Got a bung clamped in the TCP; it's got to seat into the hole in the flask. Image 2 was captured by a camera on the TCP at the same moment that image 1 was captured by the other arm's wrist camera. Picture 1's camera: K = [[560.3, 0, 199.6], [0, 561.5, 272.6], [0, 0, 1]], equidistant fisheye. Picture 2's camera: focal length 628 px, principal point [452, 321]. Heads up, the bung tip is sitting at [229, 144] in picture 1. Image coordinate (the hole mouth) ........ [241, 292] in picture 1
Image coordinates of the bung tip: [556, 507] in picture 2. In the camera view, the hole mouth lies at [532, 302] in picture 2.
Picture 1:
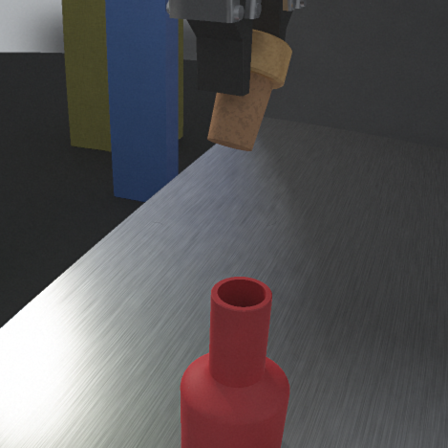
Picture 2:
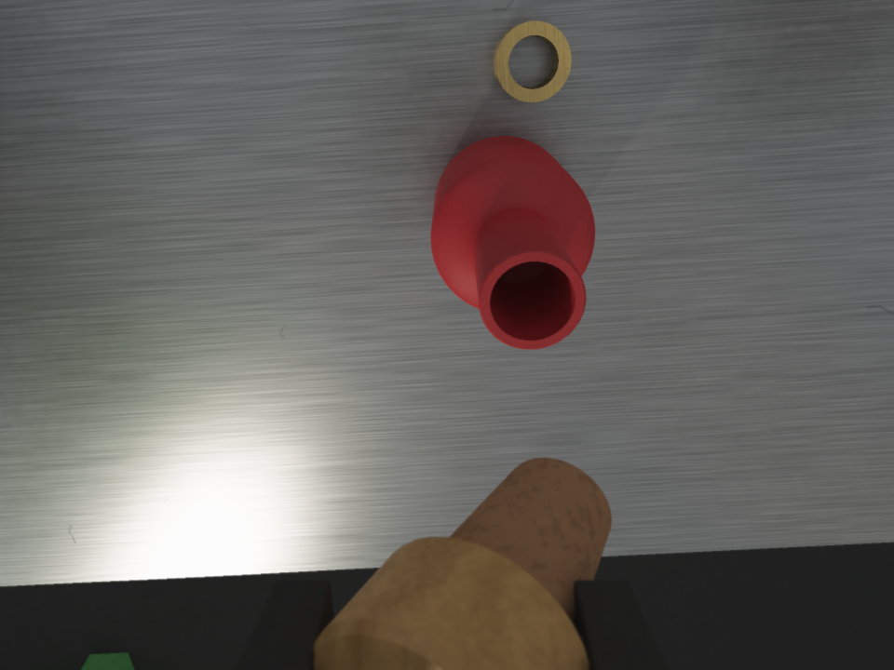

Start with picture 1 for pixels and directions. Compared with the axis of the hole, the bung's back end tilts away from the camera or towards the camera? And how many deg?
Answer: away, 26°
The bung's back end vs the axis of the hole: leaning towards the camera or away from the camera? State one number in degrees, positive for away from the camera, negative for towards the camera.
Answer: 26
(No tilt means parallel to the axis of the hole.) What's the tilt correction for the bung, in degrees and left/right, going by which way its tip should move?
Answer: 12° right
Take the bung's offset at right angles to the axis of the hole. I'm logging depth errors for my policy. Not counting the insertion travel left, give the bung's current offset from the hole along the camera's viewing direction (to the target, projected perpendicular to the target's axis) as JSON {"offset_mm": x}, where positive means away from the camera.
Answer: {"offset_mm": 6.2}
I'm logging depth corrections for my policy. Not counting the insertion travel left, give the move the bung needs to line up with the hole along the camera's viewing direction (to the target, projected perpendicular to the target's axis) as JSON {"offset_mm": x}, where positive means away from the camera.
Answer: {"offset_mm": -6.2}
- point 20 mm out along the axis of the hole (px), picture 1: [244, 249]
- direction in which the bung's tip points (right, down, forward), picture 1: [-0.26, 0.96, 0.12]
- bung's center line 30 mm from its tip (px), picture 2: [464, 658]
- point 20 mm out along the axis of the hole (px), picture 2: [544, 338]
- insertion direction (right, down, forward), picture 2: [0.00, -0.40, 0.92]
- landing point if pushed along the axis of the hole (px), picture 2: [518, 338]
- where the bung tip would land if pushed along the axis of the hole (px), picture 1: [224, 283]
